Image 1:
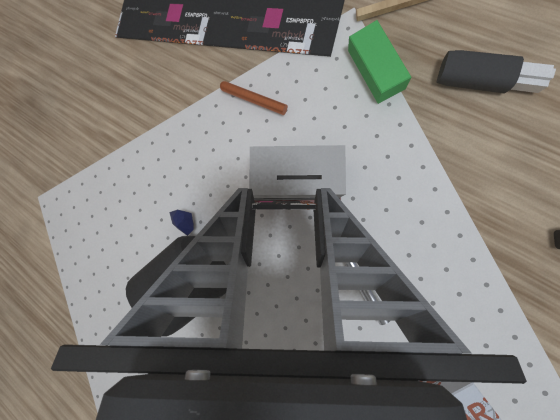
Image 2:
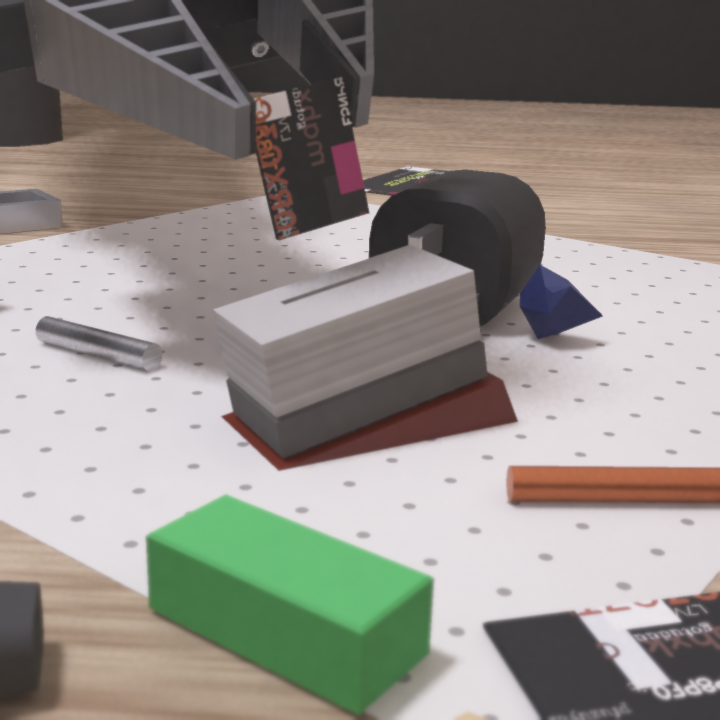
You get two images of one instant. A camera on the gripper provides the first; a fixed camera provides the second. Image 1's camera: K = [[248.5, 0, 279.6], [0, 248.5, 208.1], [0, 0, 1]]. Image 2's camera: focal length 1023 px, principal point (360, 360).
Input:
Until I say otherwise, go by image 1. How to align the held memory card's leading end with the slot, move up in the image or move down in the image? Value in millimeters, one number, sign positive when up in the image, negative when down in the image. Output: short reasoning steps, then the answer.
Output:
Leading end at (285, 202), slot at (299, 177)
Gap along the axis ≈ 9.1 mm
Pushed straight in, it lands at (285, 204)
Its miss has a component of 26.9 px down in the image
Scale that way ≈ 1.84 px/mm
Offset = 26.9 / 1.84 = 14.6 mm
=> +14.6
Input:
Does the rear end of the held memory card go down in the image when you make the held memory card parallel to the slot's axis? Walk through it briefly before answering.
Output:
Leading end at (285, 202)
30 mm back along its center line: (284, 206)
If it were straight, that would be at (284, 196)
The difference has a component of 9.9 px down in the image
At about 2.62 px/mm, that's 9.9 / 2.62 = 3.8 mm
Its rear end leans asin(3.8 / 30) = 7° that way, so its leading end points up in the image
=> no
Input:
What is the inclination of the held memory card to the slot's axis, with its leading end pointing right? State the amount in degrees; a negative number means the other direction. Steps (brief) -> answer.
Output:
Leading end at (285, 202)
30 mm back along its center line: (284, 206)
If it were straight, that would be at (284, 196)
The difference has a component of 0.3 px left
At about 2.63 px/mm, that's 0.3 / 2.63 = 0.1 mm
Its rear end leans asin(0.1 / 30) = 0° that way
=> 0
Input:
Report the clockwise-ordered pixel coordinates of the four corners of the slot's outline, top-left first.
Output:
(276, 175), (321, 175), (321, 179), (276, 179)
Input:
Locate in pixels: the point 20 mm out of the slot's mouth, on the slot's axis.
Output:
(301, 169)
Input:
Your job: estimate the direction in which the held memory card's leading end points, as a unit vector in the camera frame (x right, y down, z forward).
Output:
[0.04, -0.07, 1.00]
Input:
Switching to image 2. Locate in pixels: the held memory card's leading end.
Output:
(323, 226)
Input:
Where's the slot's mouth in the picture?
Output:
(330, 287)
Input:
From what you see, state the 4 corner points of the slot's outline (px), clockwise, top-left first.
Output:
(279, 301), (374, 270), (379, 272), (284, 304)
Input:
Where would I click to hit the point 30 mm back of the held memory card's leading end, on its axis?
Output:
(295, 97)
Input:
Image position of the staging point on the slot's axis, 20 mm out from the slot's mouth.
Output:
(316, 201)
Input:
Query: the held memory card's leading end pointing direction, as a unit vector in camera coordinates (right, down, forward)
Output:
[0.20, 0.93, 0.31]
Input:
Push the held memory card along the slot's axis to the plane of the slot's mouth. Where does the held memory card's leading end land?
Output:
(329, 262)
